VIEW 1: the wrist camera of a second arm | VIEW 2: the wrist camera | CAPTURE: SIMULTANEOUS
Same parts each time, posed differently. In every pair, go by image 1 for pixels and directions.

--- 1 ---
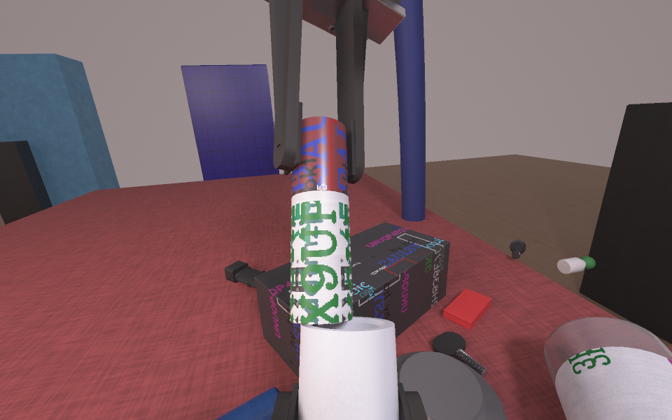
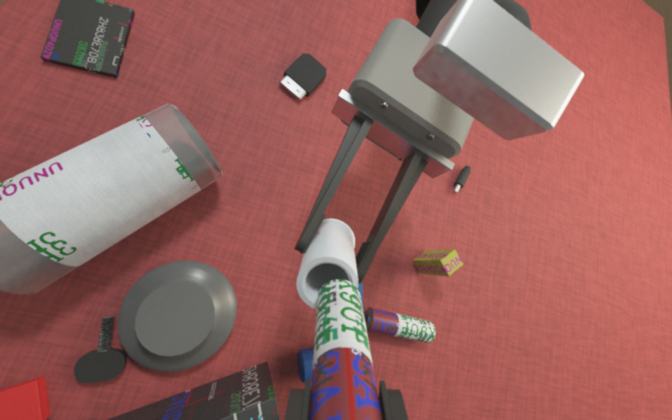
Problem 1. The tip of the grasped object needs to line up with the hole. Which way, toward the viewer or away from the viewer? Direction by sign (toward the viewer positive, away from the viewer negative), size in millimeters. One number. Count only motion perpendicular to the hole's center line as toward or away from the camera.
3.1
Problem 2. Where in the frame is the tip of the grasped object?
[321, 319]
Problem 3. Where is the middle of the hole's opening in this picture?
[347, 322]
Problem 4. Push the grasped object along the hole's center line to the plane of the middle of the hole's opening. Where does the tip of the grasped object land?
[321, 321]

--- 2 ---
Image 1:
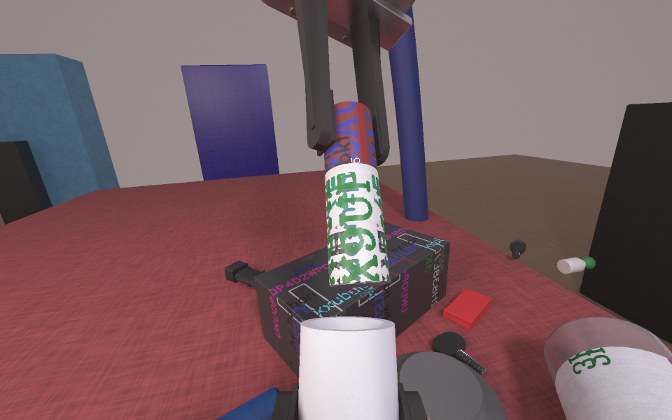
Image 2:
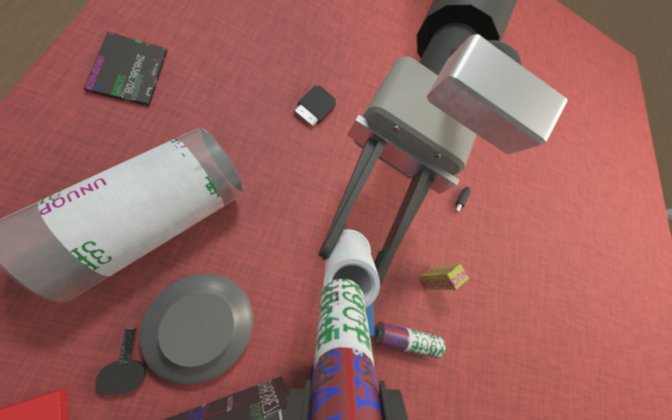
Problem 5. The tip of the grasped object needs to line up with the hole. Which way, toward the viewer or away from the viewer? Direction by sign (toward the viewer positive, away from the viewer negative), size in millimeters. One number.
3.6
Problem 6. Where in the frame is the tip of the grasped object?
[359, 285]
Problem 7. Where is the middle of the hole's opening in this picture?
[347, 322]
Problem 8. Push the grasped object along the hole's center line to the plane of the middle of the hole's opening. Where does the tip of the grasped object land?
[360, 321]
